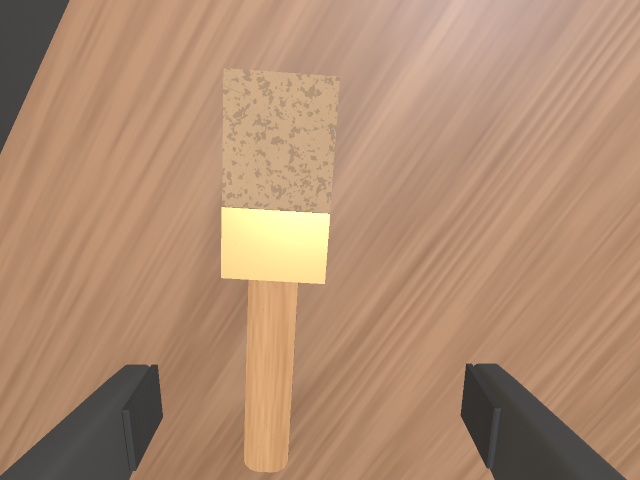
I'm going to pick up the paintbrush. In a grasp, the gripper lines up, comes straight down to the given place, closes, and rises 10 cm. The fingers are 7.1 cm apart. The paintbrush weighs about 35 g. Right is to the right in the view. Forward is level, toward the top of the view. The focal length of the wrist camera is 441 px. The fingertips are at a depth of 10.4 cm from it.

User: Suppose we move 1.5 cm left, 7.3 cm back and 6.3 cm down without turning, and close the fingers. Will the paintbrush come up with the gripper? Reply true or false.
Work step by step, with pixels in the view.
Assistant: Open fingertips: (192, 453) and (363, 452)
Their height above the table: 0.9 cm
Way in: clear.
The fingers overlap it by 0.3 cm from their tips.
Width at the pads: 1.7 cm
Once gripped, the pads press on it head-on.
Weight: about 35 g
Center of mass: (275, 264), 8.2 cm horizontally from the middle of where it's gripped
The pads can hold that.
Answer: true
